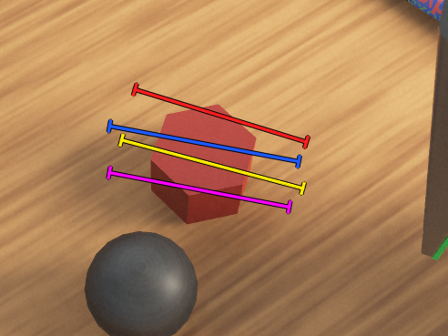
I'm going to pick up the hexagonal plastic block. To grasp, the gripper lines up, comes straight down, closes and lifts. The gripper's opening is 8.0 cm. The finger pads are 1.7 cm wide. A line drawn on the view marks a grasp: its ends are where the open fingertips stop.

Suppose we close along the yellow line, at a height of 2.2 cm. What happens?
It's held firmly, and lifts cleanly.
